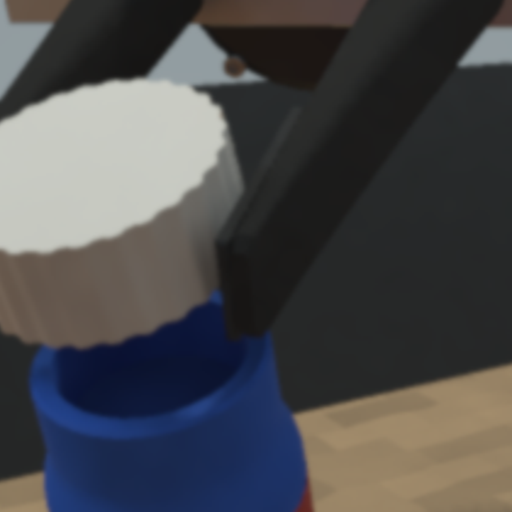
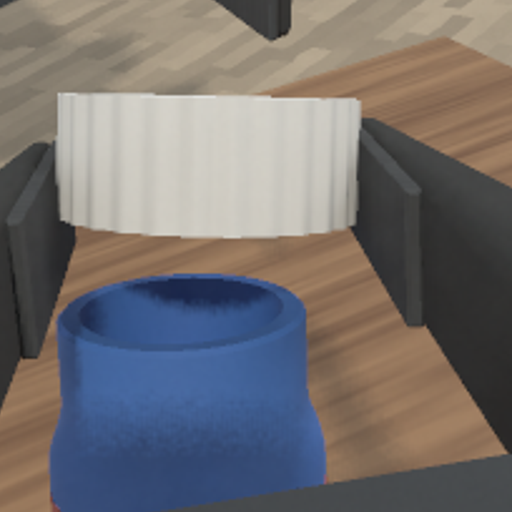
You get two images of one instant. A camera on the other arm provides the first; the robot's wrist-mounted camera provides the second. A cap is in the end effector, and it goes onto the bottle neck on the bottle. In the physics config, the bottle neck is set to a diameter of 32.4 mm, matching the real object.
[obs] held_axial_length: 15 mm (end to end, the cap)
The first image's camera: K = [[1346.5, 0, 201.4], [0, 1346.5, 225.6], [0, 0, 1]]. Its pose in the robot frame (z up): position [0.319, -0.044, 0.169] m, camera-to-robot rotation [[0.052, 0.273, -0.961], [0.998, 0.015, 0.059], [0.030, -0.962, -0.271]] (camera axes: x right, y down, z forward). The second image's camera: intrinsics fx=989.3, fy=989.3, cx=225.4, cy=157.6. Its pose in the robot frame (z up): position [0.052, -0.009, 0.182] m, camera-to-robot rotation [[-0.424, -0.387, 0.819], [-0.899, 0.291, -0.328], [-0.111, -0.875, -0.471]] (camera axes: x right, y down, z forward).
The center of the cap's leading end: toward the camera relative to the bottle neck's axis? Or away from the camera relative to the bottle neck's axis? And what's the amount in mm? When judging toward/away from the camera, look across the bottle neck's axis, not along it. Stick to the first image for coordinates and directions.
Away, 6 mm
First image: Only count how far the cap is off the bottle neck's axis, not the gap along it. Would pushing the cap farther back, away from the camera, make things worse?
Yes
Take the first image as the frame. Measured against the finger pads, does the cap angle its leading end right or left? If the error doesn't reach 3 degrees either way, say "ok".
Right
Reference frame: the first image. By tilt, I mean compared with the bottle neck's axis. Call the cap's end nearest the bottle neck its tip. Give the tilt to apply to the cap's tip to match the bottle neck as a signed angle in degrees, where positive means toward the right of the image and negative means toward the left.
-6°
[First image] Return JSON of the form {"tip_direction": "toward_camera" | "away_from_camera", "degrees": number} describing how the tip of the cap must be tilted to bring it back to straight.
{"tip_direction": "toward_camera", "degrees": 4}
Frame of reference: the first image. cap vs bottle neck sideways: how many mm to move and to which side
1 mm, right
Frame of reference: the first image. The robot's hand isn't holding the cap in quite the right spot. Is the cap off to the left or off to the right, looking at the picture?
It's off to the left.
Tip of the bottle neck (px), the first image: (149, 353)
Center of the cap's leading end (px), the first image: (115, 251)
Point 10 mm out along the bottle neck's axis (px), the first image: (135, 291)
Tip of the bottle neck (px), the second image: (181, 307)
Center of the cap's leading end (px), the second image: (207, 215)
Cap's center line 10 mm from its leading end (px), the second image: (208, 135)
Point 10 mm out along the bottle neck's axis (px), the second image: (177, 233)
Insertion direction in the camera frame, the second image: [0.04, 0.98, 0.17]
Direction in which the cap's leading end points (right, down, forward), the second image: [-0.02, 1.00, 0.07]
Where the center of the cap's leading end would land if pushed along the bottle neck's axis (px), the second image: (211, 317)
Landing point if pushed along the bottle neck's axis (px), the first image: (133, 332)
